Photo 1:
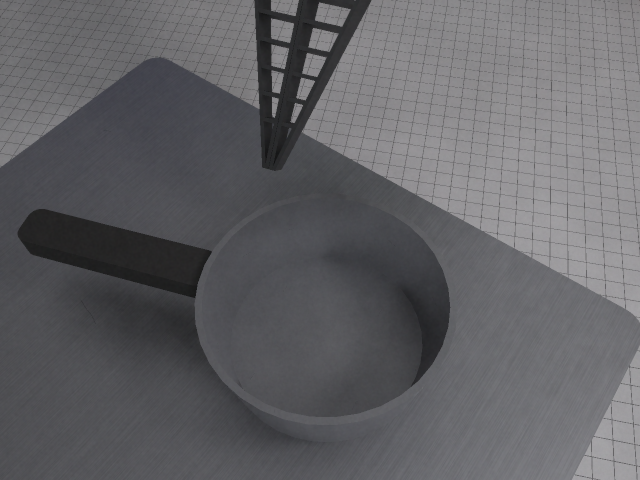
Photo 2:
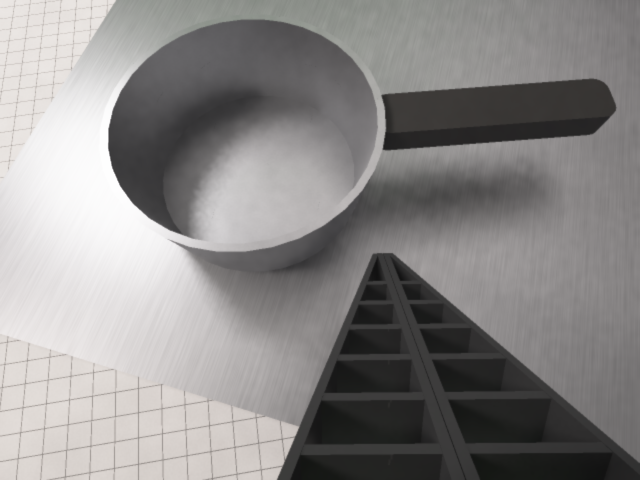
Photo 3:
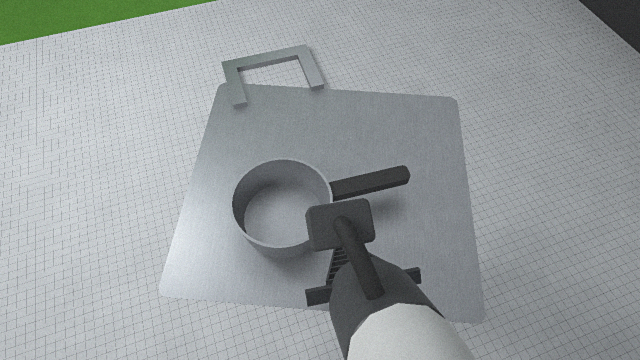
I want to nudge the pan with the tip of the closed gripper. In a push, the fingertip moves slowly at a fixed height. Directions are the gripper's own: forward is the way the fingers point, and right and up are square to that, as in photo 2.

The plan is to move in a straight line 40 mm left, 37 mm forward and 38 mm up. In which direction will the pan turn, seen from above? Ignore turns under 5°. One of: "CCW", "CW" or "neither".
neither

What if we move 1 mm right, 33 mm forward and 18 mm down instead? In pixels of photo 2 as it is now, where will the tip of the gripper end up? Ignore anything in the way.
(373, 271)

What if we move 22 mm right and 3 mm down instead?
(437, 272)

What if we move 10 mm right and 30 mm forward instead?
(396, 238)

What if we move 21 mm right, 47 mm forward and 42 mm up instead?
(417, 139)
